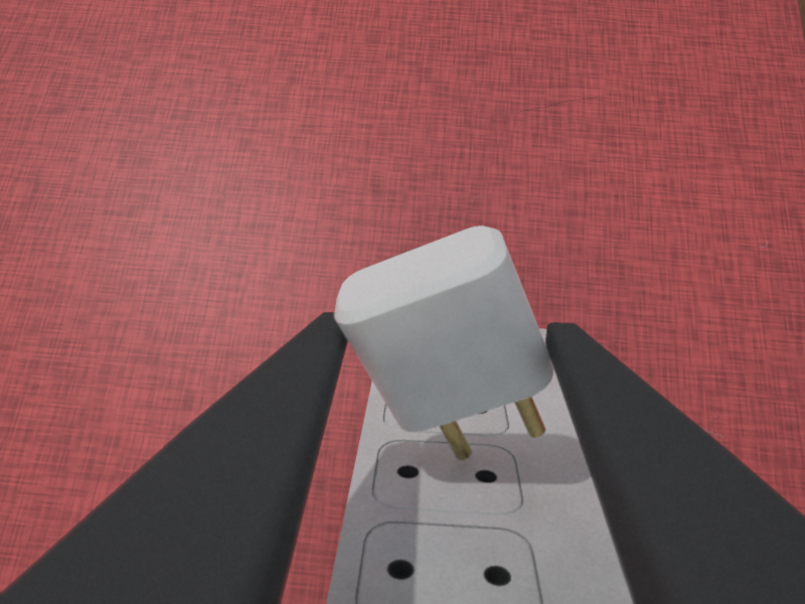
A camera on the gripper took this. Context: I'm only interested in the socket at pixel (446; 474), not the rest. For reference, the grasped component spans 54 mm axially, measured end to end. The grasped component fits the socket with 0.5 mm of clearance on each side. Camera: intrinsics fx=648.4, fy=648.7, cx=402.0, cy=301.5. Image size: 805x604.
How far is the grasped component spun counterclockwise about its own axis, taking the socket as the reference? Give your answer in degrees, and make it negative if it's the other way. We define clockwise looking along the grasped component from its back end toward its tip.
1

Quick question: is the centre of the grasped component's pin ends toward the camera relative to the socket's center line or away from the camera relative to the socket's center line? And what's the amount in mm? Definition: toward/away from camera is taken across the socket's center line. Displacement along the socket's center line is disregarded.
6.6 mm away

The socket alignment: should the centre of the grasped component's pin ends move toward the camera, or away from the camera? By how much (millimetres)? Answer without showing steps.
6.6 mm toward

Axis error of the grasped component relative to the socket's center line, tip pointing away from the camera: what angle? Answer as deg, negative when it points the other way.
16

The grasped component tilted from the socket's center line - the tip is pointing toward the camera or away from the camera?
away

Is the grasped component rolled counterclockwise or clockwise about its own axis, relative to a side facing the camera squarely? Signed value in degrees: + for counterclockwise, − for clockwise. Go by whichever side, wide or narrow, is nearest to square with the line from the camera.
-12
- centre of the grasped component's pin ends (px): [500, 443]
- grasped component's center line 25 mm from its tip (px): [464, 370]
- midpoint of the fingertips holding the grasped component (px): [447, 329]
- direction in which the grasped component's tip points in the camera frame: [0.40, 0.77, 0.50]
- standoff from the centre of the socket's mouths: 6.1 mm
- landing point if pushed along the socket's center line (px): [498, 464]
